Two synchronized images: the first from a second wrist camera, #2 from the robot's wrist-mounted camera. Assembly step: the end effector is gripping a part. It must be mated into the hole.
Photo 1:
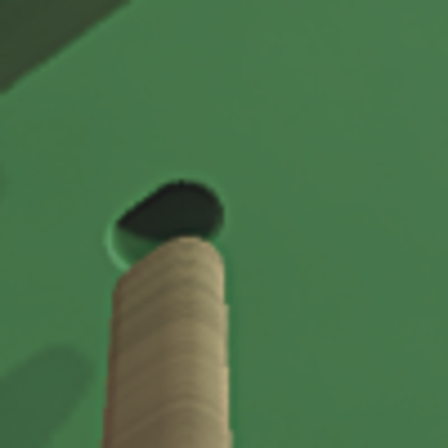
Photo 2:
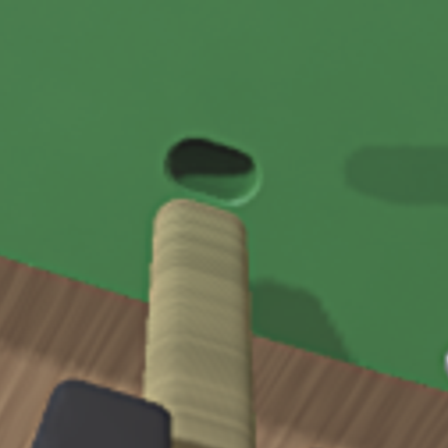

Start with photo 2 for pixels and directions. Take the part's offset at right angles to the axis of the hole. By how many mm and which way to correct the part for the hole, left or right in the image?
1 mm right

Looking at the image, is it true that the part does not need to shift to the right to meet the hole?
No
